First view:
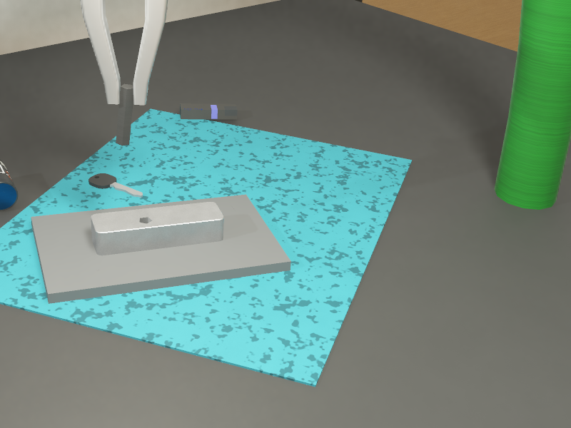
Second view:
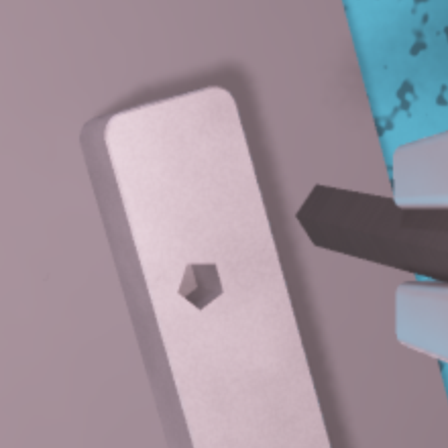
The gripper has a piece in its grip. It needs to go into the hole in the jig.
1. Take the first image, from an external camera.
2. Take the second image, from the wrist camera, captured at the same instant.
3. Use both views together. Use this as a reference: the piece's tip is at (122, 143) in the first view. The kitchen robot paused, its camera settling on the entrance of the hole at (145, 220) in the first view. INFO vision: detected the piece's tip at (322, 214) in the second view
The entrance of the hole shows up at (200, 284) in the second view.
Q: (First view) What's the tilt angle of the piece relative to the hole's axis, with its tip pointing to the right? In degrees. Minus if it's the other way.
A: -5
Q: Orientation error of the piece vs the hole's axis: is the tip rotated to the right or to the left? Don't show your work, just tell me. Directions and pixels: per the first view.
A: left
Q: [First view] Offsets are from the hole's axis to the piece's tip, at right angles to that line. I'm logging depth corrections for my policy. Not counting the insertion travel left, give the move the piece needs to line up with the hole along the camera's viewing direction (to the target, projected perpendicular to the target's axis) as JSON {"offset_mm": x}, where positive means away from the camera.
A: {"offset_mm": 3}
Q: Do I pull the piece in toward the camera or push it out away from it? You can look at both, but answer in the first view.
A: Push it out away from the camera, 3 mm.
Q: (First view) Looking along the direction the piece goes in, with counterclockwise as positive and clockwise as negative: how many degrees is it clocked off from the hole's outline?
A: -16°
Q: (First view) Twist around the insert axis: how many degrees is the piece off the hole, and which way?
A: 16°, clockwise
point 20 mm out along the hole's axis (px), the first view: (145, 196)
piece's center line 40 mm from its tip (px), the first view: (127, 89)
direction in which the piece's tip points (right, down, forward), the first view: [-0.16, 0.88, 0.44]
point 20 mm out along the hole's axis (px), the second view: (238, 292)
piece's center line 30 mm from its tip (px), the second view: (430, 238)
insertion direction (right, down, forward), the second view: [-0.38, 0.01, 0.93]
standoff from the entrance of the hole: 64 mm
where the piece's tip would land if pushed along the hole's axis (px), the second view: (181, 208)
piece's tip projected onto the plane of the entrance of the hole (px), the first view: (123, 222)
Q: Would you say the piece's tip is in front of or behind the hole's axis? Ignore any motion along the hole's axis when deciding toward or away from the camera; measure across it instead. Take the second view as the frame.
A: in front
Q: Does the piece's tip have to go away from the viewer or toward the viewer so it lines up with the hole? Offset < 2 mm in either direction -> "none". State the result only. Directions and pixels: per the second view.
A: away
